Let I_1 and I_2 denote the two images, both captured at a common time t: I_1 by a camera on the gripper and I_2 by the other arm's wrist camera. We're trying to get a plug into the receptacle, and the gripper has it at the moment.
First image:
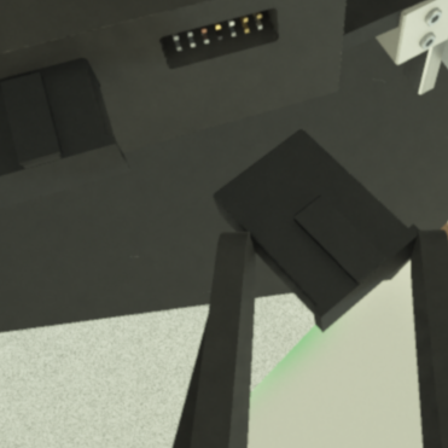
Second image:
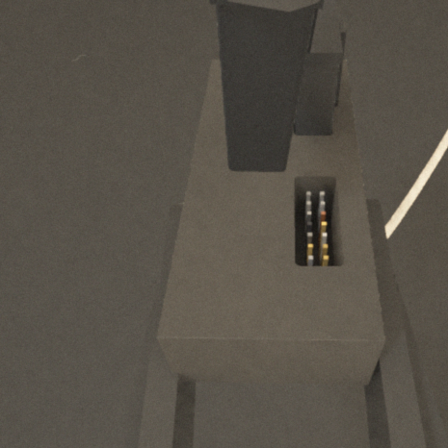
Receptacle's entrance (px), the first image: (221, 39)
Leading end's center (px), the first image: (260, 171)
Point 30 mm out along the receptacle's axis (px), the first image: (276, 183)
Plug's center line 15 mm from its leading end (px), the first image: (315, 226)
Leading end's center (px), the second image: (257, 104)
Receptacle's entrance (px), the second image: (317, 217)
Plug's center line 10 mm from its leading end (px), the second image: (259, 51)
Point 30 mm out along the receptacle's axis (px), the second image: (333, 47)
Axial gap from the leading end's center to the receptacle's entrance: 21.7 mm
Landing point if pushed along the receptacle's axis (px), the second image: (262, 214)
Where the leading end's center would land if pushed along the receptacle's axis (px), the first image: (224, 76)

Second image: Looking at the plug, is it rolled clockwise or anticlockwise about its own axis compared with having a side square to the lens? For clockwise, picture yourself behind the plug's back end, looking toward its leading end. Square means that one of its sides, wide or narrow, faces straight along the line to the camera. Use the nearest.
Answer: Anticlockwise

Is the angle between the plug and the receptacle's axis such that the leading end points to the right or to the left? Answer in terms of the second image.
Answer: Left

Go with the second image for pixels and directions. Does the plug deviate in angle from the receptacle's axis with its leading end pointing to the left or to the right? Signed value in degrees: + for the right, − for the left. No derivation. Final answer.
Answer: -4.9

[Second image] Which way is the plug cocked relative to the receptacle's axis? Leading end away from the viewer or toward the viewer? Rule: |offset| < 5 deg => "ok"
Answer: Away

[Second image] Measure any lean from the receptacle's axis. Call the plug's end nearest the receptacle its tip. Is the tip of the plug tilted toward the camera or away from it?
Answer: away

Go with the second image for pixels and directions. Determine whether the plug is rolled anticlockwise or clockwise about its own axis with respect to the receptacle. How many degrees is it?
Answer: 2.2 deg anticlockwise

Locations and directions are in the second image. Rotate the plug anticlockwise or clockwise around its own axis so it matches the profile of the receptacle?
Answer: Clockwise

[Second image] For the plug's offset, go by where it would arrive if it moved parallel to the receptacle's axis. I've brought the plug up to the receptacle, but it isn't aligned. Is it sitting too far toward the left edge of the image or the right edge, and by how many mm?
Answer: The left edge, 9.4 mm

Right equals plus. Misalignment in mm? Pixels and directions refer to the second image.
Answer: -9.4 mm

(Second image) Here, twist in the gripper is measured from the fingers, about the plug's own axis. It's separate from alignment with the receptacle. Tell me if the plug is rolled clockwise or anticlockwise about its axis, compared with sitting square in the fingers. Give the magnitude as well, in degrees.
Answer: 1.4 deg anticlockwise

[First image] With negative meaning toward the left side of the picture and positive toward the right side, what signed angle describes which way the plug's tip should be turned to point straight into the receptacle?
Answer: +21.6°

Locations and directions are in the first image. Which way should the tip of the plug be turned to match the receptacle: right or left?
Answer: Right

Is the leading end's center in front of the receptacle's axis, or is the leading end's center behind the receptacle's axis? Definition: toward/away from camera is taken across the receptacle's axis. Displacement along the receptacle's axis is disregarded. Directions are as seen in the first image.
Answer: Behind

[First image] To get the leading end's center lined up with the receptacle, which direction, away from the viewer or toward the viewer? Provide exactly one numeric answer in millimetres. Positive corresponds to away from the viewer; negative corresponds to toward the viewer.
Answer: -9.3
